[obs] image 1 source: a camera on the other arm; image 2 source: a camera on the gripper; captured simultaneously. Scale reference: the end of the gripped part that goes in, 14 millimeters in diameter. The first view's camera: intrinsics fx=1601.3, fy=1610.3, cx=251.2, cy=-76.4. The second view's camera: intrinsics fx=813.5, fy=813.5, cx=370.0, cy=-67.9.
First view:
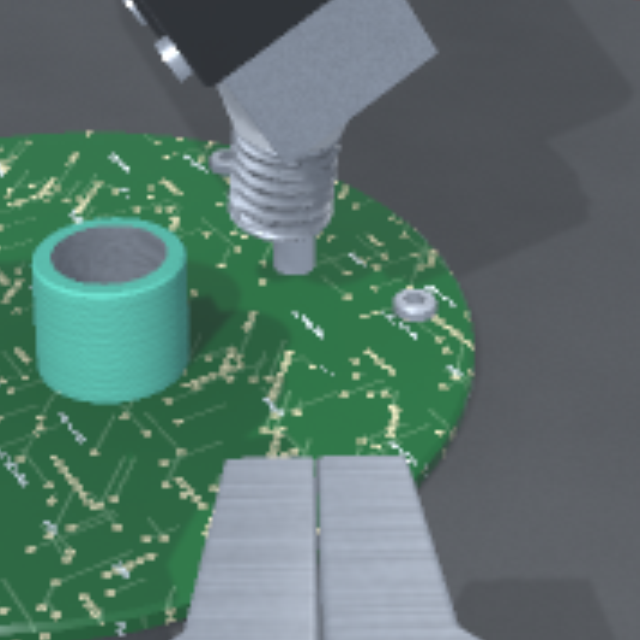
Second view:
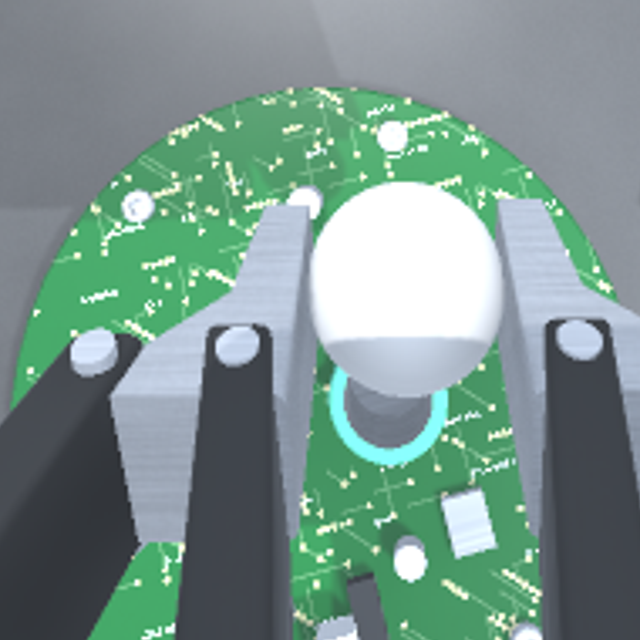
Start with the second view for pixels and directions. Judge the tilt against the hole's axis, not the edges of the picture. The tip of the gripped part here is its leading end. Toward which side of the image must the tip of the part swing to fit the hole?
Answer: Right
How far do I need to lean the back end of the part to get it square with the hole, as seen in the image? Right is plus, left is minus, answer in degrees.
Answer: -9°
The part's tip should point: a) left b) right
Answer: b
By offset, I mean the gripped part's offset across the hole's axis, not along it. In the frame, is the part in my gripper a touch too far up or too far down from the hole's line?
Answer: up
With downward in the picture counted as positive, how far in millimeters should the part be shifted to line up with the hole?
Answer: +23.0 mm
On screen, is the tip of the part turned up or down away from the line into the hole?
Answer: down
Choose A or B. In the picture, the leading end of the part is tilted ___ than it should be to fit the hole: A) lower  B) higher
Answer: A
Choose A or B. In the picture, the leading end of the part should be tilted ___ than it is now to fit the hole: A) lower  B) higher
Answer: B
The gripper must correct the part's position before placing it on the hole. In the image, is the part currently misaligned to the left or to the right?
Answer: To the left
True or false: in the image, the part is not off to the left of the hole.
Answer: False
